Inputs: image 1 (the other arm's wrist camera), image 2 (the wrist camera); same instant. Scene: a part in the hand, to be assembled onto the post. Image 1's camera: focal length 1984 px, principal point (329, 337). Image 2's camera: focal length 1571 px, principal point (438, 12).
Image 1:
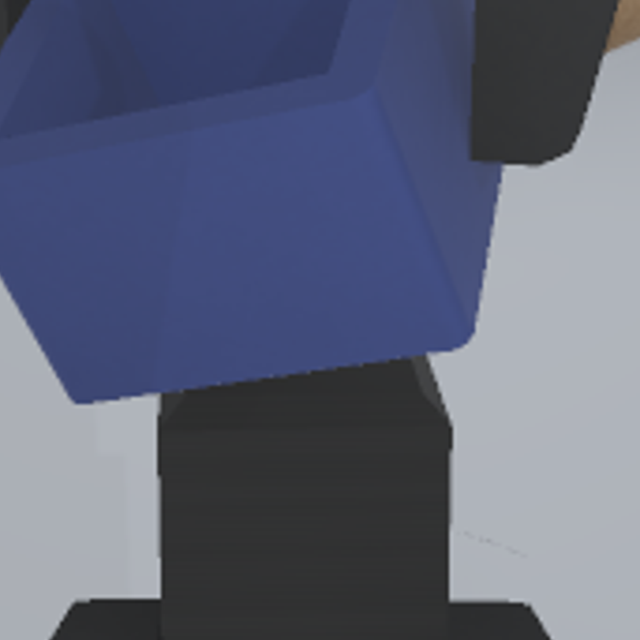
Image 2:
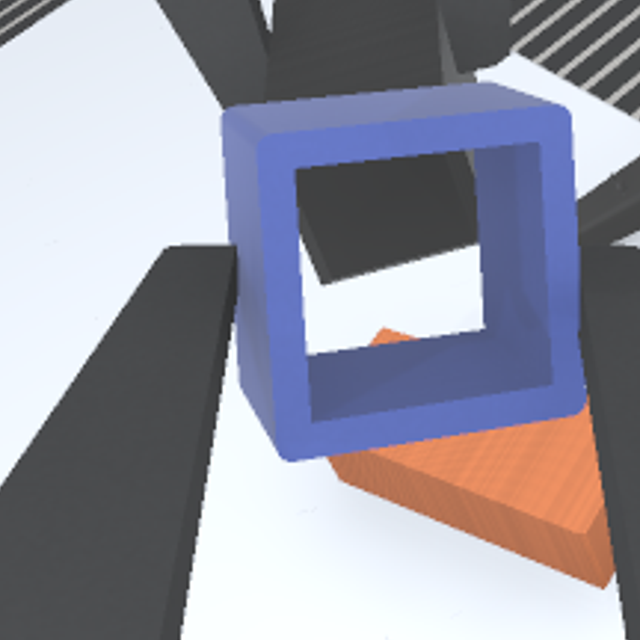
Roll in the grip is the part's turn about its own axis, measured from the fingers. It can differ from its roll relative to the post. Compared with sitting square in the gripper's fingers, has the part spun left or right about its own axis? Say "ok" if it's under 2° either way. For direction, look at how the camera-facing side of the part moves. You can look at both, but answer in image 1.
right

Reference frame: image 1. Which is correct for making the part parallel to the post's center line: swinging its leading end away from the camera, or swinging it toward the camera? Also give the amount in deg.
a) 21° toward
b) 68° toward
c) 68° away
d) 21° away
a

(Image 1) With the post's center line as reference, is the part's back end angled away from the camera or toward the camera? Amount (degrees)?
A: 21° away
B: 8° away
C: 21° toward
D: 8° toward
C

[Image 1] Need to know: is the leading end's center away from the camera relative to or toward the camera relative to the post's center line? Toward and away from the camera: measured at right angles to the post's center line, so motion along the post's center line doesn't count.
toward

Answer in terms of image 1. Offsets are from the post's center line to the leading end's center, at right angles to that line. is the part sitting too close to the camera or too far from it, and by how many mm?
too close to the camera, 3 mm

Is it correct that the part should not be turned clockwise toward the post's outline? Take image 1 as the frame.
Yes

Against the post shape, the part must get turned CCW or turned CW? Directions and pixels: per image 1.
CCW

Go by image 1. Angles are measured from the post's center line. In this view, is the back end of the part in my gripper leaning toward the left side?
Yes

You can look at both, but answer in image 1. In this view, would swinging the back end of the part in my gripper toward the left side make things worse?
Yes
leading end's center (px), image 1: (301, 241)
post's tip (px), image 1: (298, 356)
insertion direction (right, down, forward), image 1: [0.00, 0.95, 0.30]
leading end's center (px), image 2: (371, 235)
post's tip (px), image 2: (380, 202)
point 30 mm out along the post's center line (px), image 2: (384, 394)
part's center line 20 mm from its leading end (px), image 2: (426, 279)
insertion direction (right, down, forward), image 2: [-0.04, -0.49, 0.87]
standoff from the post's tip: 10 mm
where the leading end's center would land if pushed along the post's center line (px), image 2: (371, 180)
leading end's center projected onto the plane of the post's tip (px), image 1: (301, 369)

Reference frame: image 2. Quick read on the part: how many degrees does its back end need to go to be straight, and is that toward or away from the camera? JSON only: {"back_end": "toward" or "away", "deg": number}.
{"back_end": "away", "deg": 25}

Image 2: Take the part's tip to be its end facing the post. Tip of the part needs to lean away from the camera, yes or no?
No
